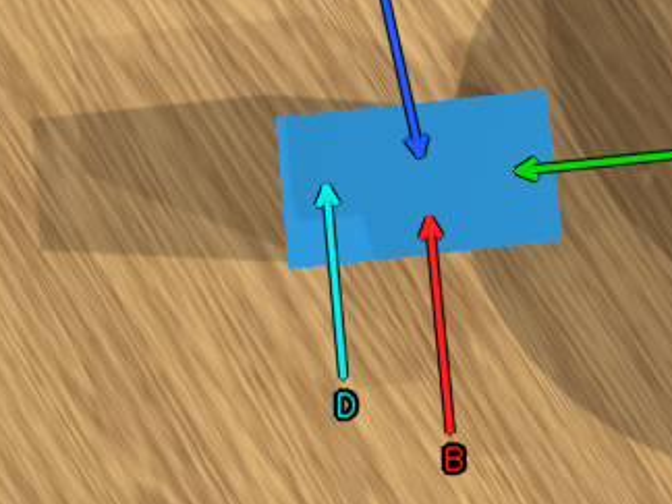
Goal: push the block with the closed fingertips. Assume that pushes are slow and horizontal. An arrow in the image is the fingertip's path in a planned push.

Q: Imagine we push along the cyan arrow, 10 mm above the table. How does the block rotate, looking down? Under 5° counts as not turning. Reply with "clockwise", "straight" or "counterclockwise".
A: clockwise

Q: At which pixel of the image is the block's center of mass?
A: (426, 184)

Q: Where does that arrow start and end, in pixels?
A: From (343, 376) to (326, 187)
